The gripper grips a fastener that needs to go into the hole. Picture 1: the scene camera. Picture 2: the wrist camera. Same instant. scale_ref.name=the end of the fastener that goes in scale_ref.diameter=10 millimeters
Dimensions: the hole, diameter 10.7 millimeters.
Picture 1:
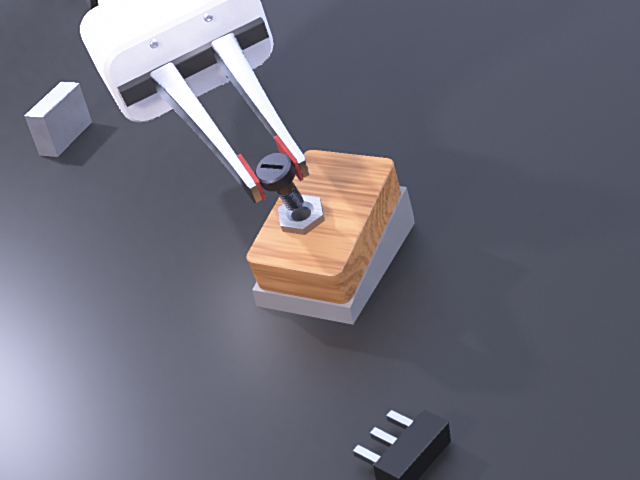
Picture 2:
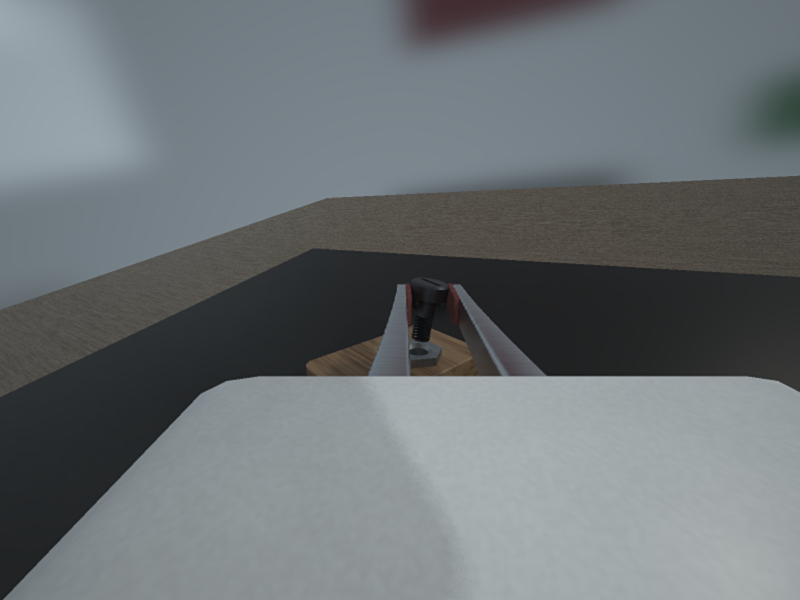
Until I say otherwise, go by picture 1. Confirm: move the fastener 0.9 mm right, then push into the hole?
No. Tilt the fastener's tail end 8° right and 3° farther from the camera, pivoting on its leading end. Then make that move, and slide it straight in.
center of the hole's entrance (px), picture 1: [300, 211]
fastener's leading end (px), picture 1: [295, 203]
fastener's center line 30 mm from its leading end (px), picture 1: [272, 167]
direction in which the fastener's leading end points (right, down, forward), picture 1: [0.36, 0.56, 0.75]
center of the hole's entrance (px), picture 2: [418, 349]
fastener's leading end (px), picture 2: [420, 338]
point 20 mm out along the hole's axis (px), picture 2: [419, 313]
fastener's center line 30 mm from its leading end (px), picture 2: [430, 283]
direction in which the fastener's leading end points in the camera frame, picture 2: [-0.16, 0.95, 0.28]
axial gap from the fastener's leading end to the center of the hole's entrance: 6.1 mm
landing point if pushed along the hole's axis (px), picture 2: [420, 349]
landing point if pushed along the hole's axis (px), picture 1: [298, 211]
